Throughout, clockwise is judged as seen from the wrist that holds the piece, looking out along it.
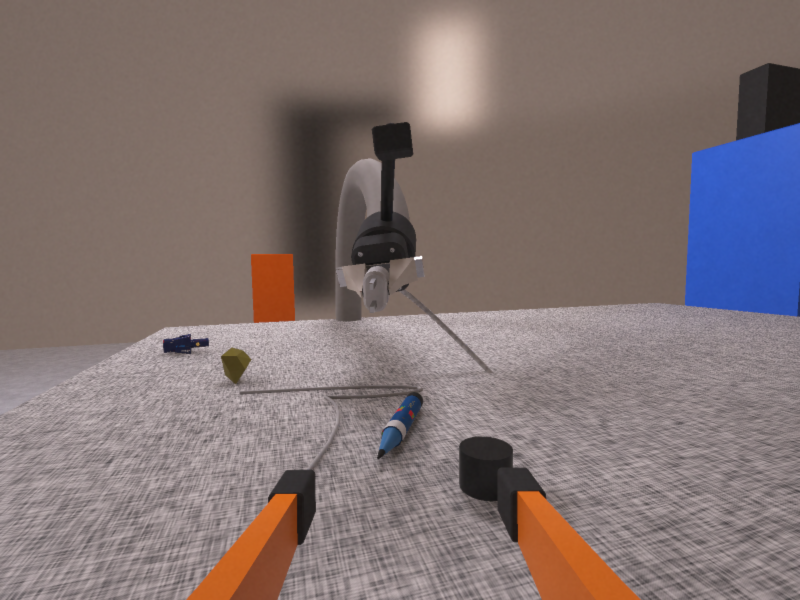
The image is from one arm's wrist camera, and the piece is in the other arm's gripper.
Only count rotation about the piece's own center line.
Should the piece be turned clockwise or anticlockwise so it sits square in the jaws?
Clockwise
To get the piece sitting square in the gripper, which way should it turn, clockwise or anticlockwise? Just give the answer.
Clockwise
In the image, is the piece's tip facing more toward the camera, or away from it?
Toward
